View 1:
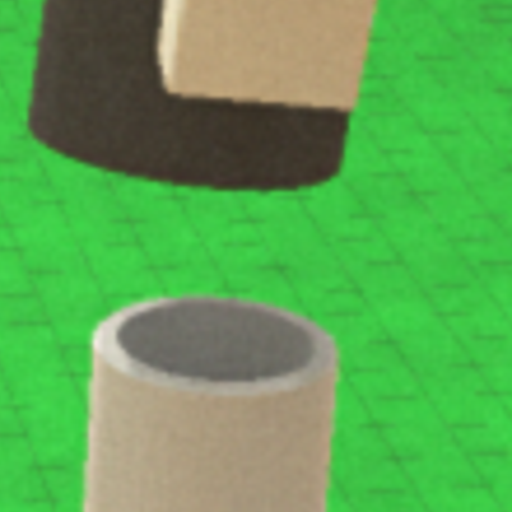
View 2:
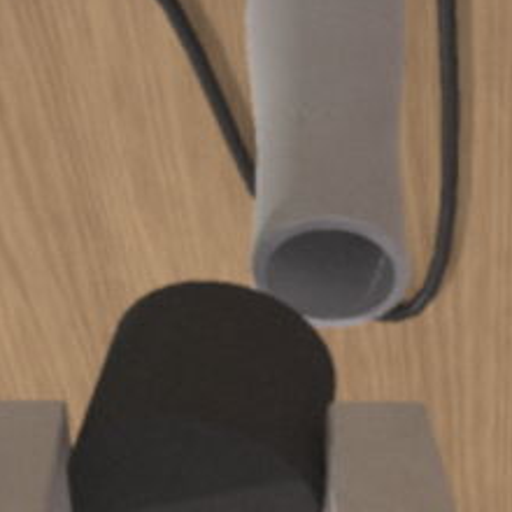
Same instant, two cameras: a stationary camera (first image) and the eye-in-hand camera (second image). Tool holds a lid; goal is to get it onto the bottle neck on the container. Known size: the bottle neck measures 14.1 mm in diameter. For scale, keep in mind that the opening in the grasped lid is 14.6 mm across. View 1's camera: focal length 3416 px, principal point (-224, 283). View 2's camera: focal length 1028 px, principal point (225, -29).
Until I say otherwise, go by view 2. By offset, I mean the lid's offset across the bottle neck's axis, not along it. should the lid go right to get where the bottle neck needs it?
yes

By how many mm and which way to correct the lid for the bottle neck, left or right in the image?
9 mm right

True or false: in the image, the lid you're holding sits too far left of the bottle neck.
True

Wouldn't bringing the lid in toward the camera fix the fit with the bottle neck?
Yes

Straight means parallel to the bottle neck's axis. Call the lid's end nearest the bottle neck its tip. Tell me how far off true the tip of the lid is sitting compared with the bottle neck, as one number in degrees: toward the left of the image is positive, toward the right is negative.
-6°

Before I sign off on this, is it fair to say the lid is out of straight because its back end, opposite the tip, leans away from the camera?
No

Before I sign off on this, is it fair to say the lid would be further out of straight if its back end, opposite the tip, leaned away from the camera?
No
